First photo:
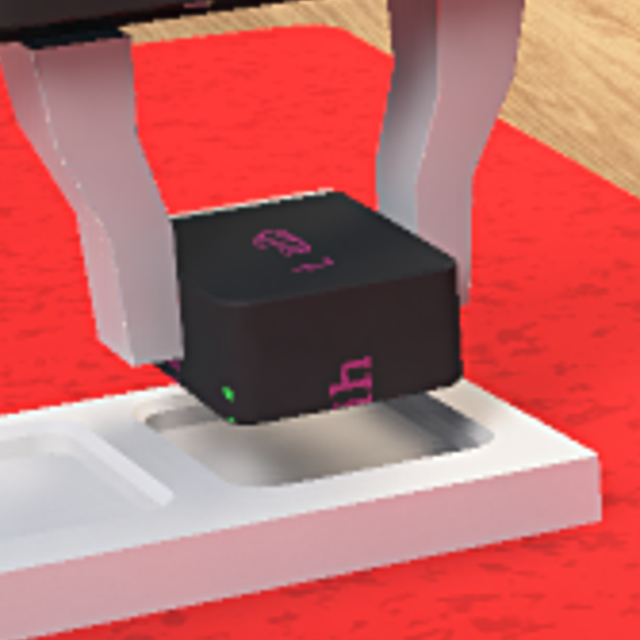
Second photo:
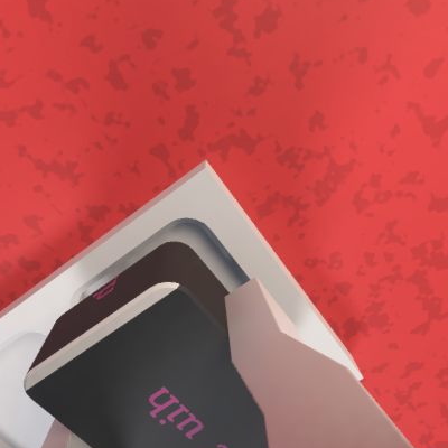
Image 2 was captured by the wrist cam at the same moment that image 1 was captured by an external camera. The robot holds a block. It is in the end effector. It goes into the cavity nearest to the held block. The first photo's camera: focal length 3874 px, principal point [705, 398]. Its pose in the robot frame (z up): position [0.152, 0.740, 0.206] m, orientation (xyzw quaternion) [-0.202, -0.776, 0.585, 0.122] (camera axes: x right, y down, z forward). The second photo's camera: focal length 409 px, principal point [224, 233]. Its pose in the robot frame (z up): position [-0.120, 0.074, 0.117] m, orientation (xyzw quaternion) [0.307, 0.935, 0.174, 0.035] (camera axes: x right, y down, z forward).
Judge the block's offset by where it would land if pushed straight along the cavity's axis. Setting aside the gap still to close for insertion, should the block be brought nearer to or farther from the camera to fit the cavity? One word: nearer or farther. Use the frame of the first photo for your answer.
nearer
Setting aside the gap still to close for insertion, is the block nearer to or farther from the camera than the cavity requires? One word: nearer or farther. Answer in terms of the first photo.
farther
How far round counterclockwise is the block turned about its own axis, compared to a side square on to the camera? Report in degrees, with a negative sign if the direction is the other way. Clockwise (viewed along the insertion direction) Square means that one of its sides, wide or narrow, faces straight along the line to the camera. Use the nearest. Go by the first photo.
+20
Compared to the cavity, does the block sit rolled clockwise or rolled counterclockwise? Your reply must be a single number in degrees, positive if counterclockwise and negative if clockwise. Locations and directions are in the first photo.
0
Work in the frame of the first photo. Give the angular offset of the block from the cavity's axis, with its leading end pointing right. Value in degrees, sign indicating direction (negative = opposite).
0
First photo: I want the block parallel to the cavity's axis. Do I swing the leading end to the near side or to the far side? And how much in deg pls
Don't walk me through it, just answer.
Near side, 2°
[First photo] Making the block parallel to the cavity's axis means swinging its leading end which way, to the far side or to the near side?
Near side
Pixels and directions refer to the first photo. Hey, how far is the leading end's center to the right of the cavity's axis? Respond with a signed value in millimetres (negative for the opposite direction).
-2.1
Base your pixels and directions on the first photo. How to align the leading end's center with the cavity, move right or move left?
Right
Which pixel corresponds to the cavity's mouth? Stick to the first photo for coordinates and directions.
[309, 423]
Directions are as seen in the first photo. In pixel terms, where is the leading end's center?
[292, 362]
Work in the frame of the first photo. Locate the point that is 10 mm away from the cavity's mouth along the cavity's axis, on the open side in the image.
[305, 368]
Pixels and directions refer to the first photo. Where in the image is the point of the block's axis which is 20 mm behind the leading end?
[284, 252]
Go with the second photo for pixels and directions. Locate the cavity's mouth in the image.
[191, 332]
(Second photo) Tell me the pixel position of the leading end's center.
[180, 353]
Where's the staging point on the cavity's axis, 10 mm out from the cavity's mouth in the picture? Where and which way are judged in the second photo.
[189, 353]
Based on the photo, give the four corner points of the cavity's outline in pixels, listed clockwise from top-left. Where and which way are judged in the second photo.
[67, 304], [191, 216], [305, 359], [191, 427]
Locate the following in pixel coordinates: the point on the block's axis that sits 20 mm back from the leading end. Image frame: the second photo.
[177, 410]
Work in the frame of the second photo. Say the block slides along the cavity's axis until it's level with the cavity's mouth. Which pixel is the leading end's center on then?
[182, 330]
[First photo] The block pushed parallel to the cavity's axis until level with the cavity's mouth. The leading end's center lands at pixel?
[297, 421]
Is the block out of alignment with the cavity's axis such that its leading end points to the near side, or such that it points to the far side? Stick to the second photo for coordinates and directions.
Near side
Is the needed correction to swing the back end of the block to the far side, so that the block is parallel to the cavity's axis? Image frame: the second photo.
No
